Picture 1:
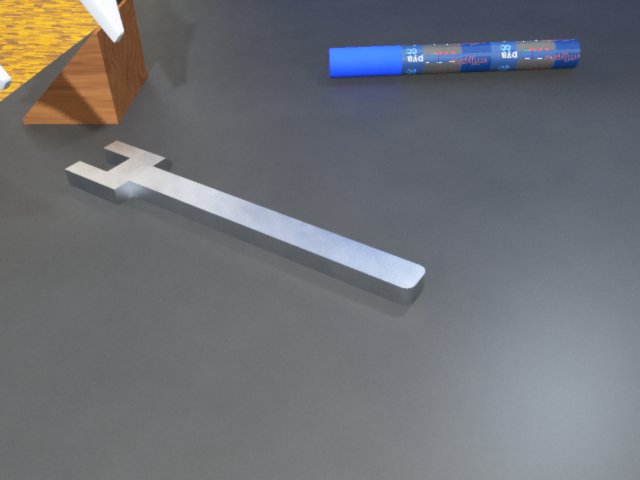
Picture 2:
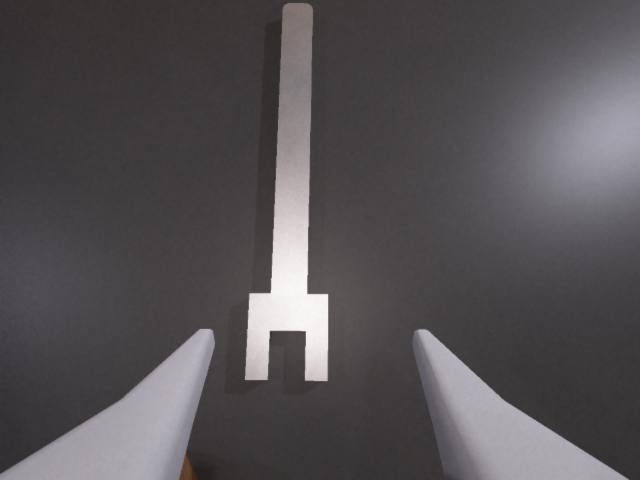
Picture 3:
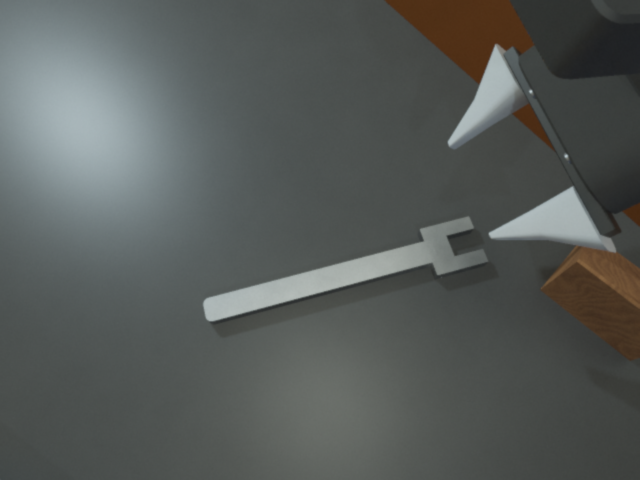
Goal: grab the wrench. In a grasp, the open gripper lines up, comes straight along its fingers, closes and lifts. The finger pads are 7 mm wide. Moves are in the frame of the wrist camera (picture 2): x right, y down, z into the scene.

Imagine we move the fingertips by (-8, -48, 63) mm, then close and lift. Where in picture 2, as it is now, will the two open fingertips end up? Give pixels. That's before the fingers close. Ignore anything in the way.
(232, 182) and (357, 183)

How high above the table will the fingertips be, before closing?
8 mm

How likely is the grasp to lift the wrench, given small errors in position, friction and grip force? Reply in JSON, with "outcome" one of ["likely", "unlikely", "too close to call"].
{"outcome": "too close to call"}
